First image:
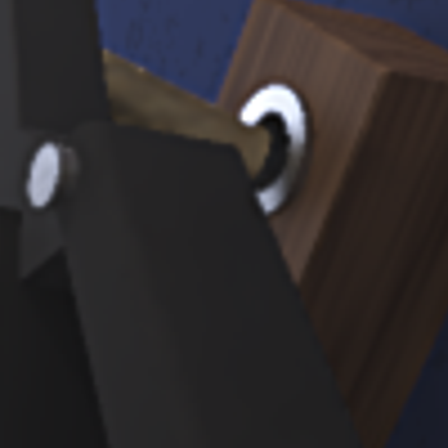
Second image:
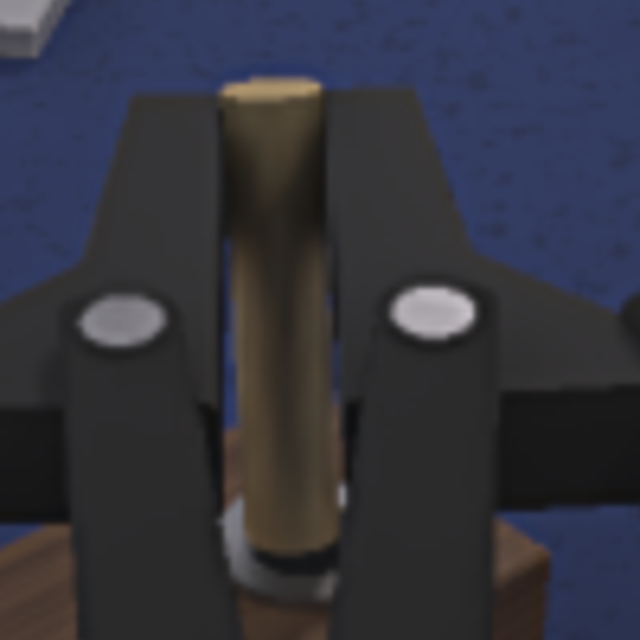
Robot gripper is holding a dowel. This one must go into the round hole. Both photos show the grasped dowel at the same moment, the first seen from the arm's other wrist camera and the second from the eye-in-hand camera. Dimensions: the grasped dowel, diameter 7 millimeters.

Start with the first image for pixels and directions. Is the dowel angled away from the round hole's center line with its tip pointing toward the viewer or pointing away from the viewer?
toward
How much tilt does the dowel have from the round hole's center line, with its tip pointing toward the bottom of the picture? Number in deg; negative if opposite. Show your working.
Tip at [250, 161]
10 mm back along its center line: [165, 119]
If it were straight, that would be at [164, 145]
The difference has a component of 26.3 px toward the top of the picture
At about 10.06 px/mm, that's 26.3 / 10.06 = 2.6 mm
Its back end leans asin(2.6 / 10) = 15° that way, so its tip points toward the bottom of the picture
So: 15
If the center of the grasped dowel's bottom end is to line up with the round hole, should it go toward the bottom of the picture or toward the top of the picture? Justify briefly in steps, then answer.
Tip at [250, 161], round hole at [265, 150]
Gap along the axis ≈ 1.3 mm
Pushed straight in, it lands at [261, 162]
Its miss has a component of 12.8 px toward the bottom of the picture
Scale that way ≈ 9.78 px/mm
Offset = 12.8 / 9.78 = 1.3 mm
So: up
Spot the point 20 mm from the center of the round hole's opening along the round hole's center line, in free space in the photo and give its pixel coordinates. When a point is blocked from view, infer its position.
[88, 117]
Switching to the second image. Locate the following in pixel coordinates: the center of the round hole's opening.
[305, 536]
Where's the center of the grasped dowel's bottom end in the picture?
[292, 533]
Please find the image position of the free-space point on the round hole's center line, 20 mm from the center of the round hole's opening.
[299, 324]
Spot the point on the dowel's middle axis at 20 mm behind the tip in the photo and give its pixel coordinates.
[280, 276]
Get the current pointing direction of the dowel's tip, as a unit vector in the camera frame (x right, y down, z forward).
[0.04, 1.00, 0.05]
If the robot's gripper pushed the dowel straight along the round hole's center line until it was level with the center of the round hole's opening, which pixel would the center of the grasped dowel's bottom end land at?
[292, 545]
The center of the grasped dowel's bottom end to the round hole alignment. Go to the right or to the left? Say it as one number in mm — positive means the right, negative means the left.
0.9
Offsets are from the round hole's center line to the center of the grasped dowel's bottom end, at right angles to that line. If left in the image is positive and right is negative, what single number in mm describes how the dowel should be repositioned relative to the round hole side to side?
-0.9 mm
